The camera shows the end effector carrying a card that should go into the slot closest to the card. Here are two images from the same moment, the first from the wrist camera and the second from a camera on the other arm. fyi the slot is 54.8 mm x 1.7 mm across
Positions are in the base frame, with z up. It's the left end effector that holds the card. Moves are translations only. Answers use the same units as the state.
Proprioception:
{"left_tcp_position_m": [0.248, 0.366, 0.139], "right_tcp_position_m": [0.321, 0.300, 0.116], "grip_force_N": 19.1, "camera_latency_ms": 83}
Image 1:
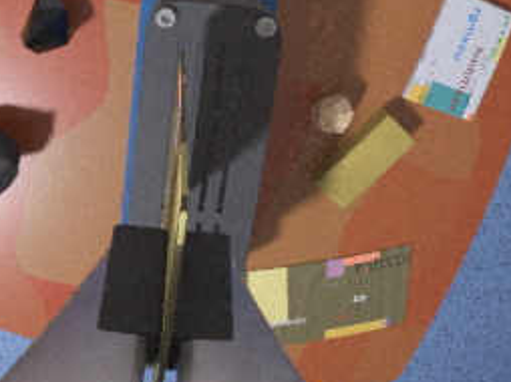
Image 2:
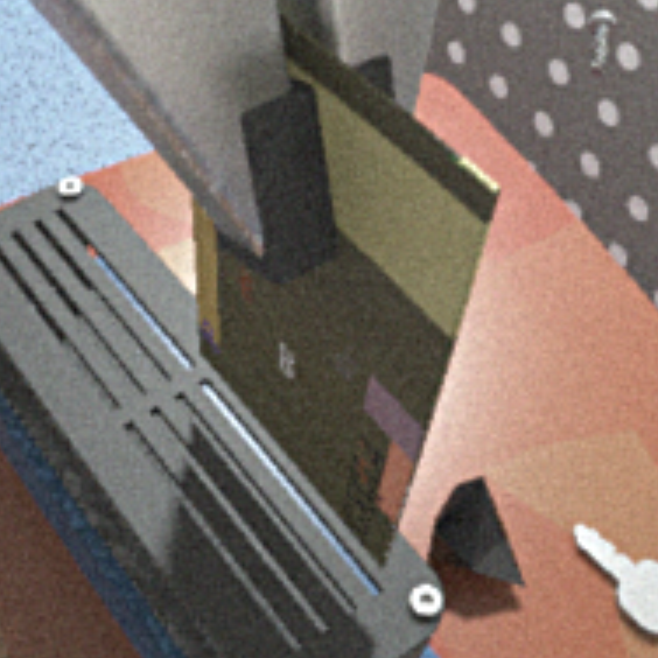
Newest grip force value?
19.1 N

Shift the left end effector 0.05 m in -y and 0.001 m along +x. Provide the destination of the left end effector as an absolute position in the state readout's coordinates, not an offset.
[0.249, 0.316, 0.139]
